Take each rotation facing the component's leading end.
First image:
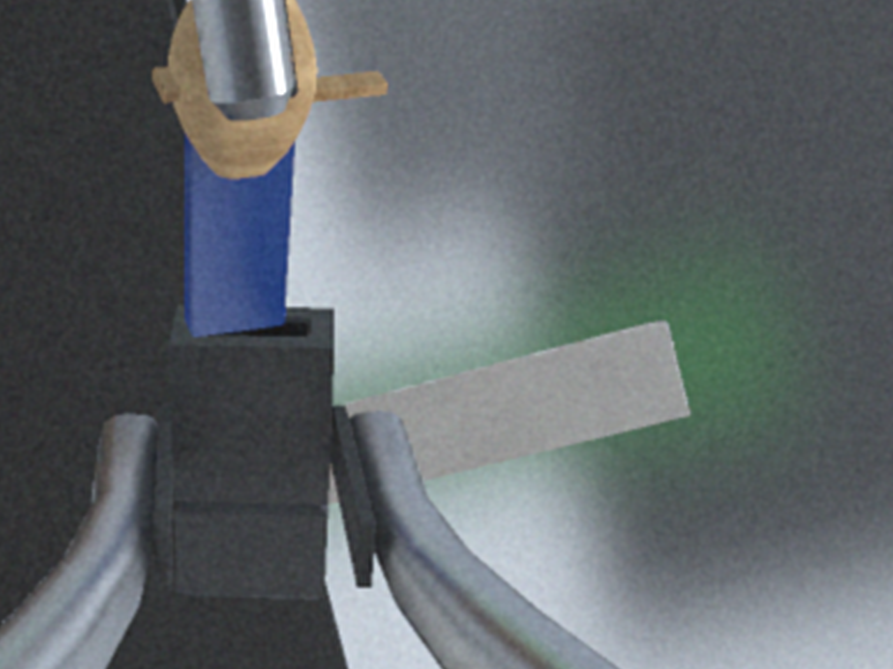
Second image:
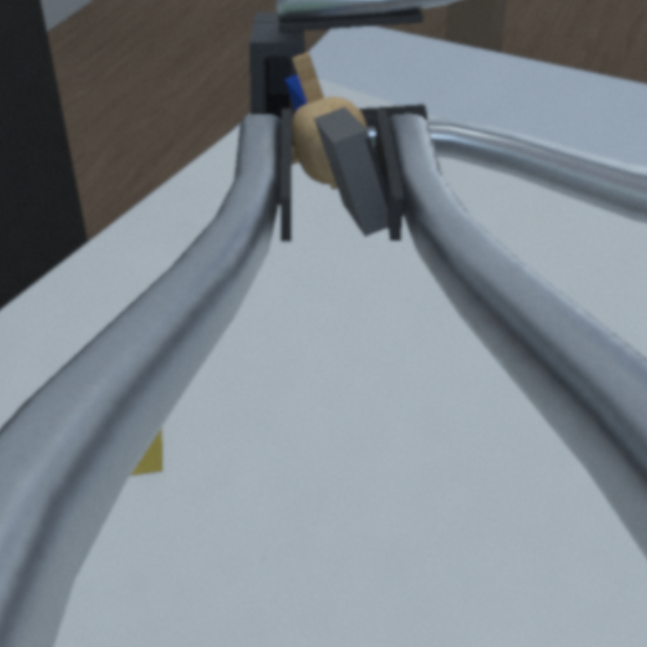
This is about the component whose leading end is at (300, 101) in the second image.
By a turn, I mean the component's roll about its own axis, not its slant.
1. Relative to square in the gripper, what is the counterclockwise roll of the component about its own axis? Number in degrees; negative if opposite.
-18.4

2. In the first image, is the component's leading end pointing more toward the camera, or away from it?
Away
